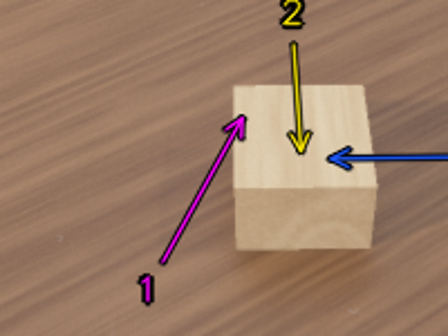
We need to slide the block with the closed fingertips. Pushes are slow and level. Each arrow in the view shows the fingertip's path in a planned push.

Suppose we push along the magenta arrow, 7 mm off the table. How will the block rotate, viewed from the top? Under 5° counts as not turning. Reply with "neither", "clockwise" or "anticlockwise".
clockwise
